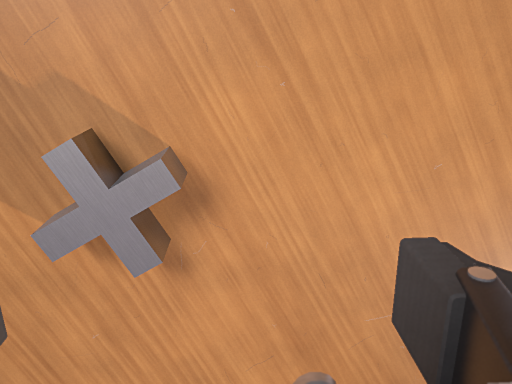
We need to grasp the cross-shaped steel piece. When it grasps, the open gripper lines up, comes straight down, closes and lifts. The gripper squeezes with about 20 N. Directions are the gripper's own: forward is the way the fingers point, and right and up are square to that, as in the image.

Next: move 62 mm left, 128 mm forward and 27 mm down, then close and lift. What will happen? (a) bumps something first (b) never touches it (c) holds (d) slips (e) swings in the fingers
c

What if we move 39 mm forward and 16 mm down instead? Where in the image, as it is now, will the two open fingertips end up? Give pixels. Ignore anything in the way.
[74, 272] and [348, 263]

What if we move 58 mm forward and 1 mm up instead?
[86, 203] and [338, 196]

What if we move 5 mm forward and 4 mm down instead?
[13, 298] and [386, 285]
